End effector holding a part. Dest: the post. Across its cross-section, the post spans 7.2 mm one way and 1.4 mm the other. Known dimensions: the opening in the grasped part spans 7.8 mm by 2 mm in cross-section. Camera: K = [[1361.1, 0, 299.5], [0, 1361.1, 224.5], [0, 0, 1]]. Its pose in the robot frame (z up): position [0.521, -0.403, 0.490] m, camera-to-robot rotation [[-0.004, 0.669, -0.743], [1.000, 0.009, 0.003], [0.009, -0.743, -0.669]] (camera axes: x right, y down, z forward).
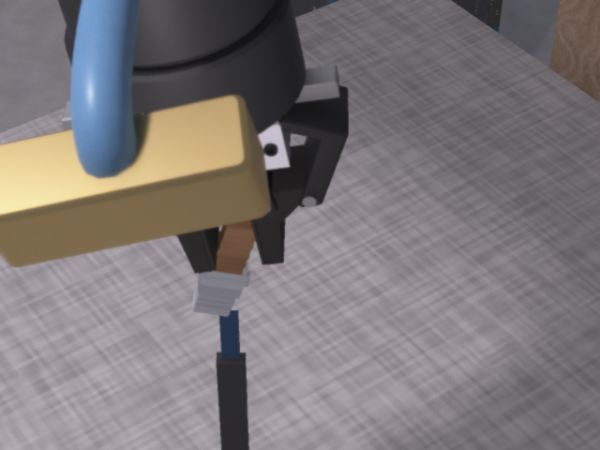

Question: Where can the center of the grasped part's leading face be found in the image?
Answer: (210, 305)

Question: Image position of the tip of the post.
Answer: (228, 311)

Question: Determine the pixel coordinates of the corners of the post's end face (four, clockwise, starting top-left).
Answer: (219, 310), (238, 310), (238, 313), (218, 313)

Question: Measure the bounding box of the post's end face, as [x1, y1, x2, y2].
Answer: [218, 310, 238, 313]

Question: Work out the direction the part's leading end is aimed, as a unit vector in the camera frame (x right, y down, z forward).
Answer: [-0.24, 0.54, 0.81]

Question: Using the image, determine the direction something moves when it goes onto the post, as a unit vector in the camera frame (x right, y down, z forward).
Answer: [-0.01, 0.67, 0.74]

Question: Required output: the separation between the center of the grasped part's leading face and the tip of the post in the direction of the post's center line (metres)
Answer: 0.0022

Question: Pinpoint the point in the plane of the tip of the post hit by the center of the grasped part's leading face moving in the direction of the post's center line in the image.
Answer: (211, 309)

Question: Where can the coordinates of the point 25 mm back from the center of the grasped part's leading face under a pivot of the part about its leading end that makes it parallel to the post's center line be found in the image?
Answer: (208, 261)

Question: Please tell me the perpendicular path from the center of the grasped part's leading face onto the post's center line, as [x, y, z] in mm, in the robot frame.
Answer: [1.2, 6.6, -0.1]

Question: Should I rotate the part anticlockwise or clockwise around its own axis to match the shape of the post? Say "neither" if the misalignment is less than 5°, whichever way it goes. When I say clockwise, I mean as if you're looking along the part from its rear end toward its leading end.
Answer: neither

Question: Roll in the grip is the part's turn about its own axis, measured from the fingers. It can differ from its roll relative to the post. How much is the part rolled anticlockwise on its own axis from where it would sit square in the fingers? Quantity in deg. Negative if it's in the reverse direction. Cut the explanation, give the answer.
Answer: -3

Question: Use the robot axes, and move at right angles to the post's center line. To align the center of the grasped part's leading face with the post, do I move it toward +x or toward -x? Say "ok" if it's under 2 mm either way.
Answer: ok

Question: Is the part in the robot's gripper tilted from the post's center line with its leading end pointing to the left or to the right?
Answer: left

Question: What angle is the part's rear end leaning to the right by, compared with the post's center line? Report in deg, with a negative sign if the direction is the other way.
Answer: 13

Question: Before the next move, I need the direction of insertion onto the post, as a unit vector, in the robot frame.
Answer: [-0.10, 0.00, -0.99]

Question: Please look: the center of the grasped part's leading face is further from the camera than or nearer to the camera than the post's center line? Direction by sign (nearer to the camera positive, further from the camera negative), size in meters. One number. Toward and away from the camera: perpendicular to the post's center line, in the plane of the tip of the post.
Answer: -0.0018

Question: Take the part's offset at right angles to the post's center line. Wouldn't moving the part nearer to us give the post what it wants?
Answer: Yes

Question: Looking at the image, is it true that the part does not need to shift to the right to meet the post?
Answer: No

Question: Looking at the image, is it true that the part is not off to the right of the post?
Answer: Yes

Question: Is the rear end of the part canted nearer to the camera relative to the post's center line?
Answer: yes
